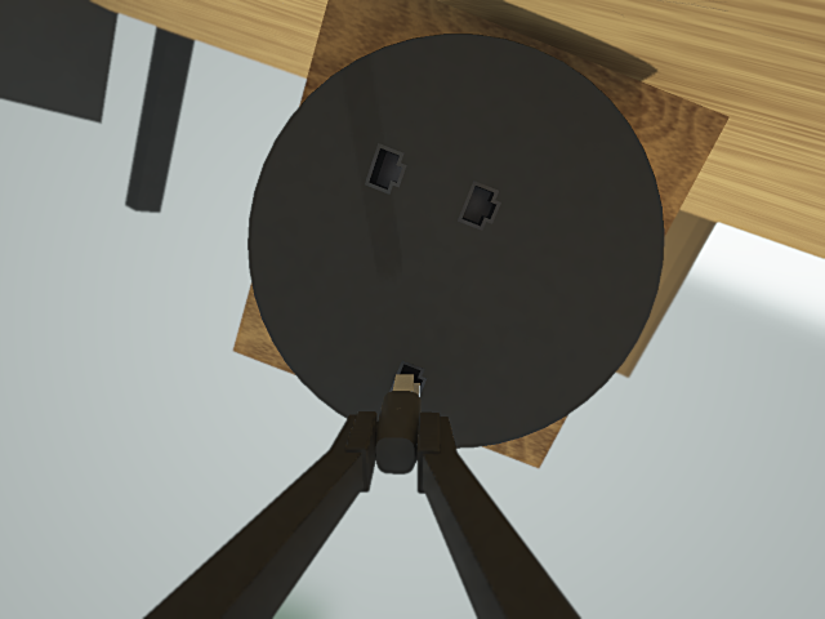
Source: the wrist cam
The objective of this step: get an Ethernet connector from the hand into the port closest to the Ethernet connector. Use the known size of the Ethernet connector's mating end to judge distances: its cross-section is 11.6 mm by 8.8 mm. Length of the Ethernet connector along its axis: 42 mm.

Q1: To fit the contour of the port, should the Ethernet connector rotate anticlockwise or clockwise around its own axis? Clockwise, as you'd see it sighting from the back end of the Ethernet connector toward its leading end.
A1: clockwise
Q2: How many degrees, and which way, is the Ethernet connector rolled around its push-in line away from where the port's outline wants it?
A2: 21° counterclockwise.
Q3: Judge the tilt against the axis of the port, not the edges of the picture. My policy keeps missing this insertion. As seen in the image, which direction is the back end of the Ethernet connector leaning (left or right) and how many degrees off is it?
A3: Right, 2 degrees
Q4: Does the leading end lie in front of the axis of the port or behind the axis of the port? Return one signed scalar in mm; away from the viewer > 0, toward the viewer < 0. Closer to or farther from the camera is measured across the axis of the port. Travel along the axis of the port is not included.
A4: 0.0
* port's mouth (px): (406, 380)
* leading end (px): (405, 388)
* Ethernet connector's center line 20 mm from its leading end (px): (401, 416)
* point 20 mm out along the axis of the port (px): (401, 404)
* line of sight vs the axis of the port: 25 degrees
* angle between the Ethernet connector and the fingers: 0 degrees
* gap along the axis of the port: 7.4 mm
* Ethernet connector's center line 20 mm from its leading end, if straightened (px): (398, 415)
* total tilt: 2 degrees
